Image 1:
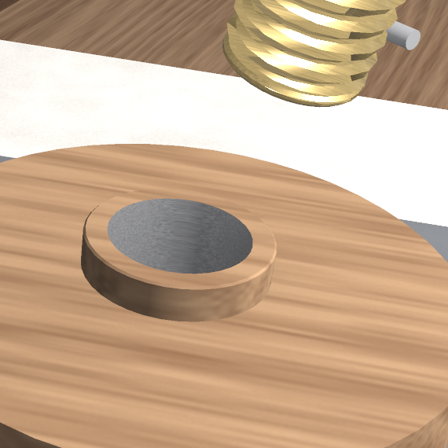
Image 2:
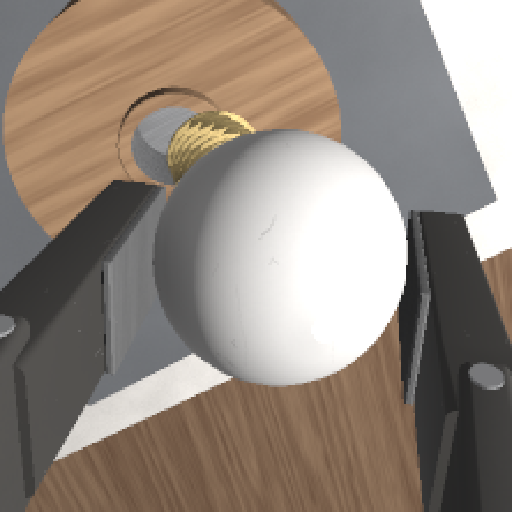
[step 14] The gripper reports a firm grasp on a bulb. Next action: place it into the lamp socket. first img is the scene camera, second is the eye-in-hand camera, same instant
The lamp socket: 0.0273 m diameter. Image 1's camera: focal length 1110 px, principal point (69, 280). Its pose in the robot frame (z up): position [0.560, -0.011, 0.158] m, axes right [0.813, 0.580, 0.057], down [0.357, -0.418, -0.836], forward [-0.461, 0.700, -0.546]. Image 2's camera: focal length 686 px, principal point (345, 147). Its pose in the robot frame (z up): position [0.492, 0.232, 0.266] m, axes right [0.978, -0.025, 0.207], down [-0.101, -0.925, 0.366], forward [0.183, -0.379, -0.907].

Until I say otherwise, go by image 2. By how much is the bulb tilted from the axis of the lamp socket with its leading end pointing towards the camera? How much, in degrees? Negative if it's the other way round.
0
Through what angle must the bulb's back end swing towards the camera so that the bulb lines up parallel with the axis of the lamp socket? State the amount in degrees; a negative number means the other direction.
0
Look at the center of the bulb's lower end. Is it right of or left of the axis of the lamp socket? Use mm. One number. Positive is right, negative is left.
11
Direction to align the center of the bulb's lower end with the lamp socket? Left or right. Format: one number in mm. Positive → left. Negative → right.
11
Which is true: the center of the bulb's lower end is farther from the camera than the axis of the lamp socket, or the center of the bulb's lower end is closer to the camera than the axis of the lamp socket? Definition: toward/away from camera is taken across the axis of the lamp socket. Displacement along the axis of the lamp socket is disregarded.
Closer
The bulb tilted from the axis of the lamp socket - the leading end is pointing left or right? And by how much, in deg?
13 deg left
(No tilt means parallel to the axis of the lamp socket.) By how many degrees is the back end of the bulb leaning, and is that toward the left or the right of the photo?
13°, toward the right.
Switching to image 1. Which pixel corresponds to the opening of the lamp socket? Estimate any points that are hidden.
(179, 234)
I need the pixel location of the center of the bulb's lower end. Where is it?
(290, 67)
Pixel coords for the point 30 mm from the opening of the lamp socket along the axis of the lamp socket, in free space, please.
(199, 84)
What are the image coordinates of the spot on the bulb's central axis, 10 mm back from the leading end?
(311, 15)
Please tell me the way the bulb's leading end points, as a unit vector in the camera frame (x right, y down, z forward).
[-0.22, 0.72, 0.65]
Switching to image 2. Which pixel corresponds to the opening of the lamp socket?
(175, 147)
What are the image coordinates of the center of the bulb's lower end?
(212, 152)
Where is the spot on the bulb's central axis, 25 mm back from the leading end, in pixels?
(237, 189)
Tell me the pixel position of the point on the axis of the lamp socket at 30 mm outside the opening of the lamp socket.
(173, 185)
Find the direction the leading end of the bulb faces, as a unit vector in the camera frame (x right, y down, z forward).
[-0.42, -0.36, 0.83]
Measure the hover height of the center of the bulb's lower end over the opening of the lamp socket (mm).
33
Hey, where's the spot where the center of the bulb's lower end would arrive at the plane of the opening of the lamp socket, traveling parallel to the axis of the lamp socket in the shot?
(209, 113)
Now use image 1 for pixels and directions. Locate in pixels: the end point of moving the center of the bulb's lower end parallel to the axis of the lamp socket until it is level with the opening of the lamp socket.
(261, 233)
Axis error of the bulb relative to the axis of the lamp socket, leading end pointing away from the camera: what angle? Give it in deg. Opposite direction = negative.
7
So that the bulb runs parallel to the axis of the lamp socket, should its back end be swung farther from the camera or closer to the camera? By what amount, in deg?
7 deg farther
